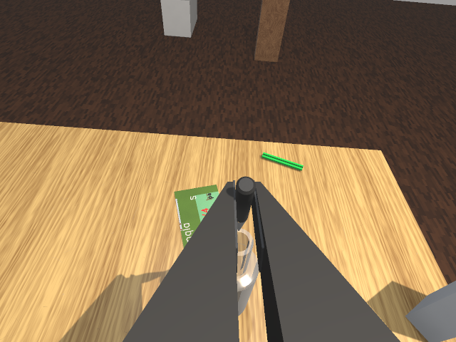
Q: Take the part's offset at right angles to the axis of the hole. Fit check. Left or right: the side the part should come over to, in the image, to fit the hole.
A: Right
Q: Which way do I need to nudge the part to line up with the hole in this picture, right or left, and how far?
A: Right, 1.4 mm
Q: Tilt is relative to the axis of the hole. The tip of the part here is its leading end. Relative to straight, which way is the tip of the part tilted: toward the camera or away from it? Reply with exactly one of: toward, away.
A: away
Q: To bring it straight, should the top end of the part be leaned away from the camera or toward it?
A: Lean it 17 degrees away from the camera.
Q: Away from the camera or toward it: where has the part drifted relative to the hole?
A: Away from it
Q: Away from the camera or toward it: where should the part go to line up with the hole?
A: Toward it
